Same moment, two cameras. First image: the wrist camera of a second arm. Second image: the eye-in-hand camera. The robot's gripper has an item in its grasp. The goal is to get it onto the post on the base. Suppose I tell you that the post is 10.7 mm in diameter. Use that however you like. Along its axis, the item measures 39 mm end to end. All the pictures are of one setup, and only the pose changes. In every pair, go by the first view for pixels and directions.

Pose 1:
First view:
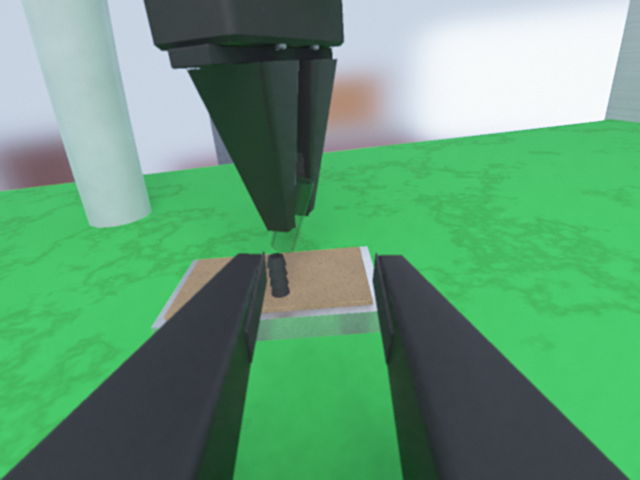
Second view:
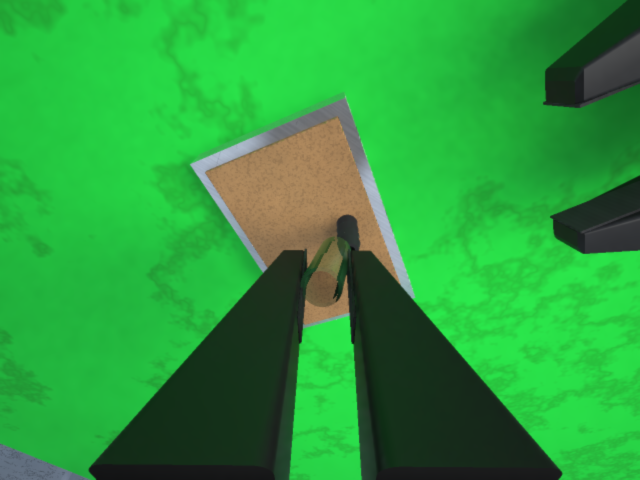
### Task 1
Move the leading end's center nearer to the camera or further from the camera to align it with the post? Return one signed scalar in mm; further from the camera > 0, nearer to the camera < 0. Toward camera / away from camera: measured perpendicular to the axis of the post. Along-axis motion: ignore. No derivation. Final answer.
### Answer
-4.7

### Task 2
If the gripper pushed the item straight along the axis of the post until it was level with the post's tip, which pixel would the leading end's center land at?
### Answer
[283, 251]

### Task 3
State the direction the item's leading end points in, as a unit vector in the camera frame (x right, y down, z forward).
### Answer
[-0.28, 0.88, 0.39]

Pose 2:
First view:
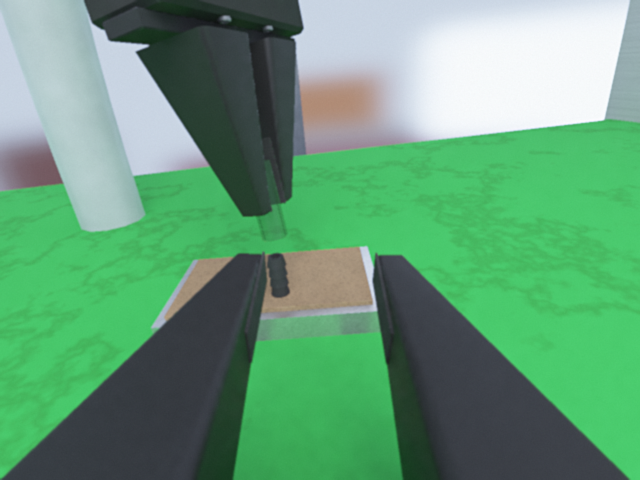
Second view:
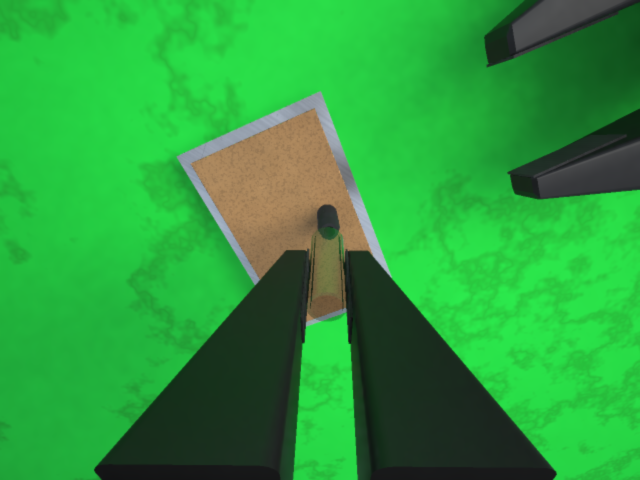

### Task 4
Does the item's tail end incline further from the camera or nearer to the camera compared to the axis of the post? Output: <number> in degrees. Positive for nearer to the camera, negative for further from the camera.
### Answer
-7.1

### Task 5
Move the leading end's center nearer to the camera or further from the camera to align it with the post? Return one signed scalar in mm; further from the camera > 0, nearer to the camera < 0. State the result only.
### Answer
-0.7

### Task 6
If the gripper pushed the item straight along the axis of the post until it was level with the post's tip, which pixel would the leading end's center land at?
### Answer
[277, 255]

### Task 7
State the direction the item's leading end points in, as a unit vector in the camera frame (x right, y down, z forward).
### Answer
[0.21, 0.93, 0.31]

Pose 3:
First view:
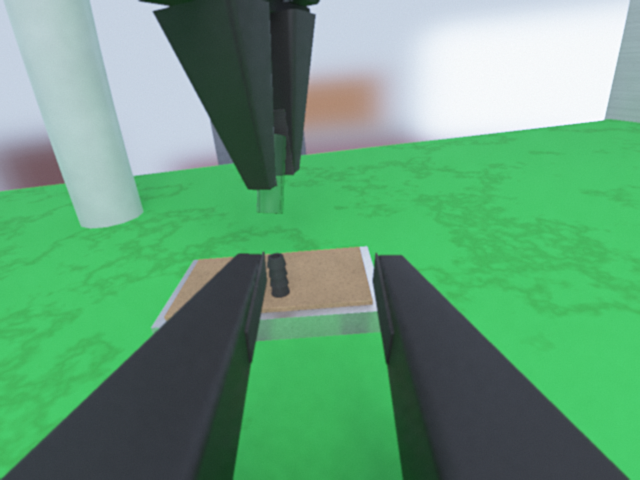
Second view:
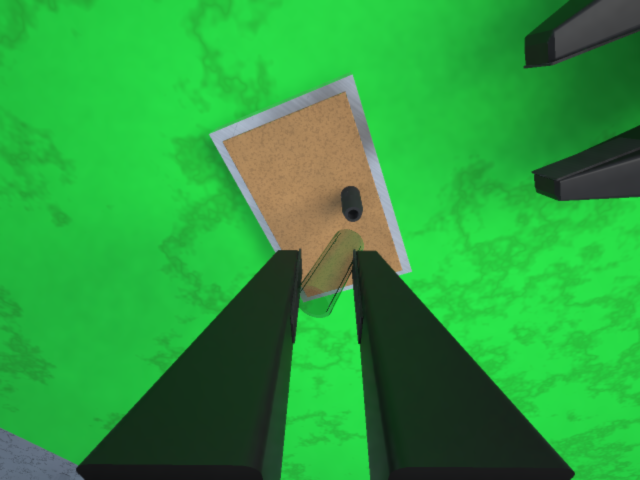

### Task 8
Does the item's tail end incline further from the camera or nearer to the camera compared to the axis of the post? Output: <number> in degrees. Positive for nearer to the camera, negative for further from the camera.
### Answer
-17.8

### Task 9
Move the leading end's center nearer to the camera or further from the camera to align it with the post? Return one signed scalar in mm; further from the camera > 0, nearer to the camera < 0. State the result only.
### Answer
-3.7

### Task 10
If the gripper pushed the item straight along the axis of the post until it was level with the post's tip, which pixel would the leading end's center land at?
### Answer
[275, 253]

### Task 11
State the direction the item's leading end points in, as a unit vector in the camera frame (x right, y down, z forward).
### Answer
[-0.05, 0.99, 0.09]

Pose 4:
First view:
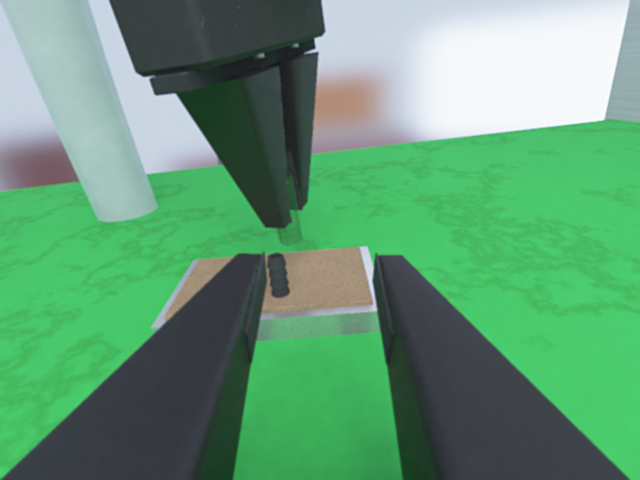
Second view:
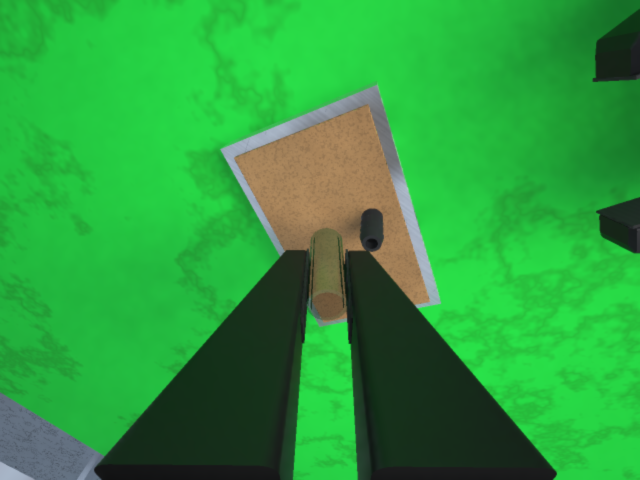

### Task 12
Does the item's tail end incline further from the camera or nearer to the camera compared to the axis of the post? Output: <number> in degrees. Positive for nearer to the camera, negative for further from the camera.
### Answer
6.8

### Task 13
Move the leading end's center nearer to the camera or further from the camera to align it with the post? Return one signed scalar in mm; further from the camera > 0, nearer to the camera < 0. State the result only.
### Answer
-16.7

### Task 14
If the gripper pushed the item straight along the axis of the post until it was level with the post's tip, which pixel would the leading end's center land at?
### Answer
[291, 241]

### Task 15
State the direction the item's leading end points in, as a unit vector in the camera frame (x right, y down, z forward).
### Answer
[0.12, 0.84, 0.52]
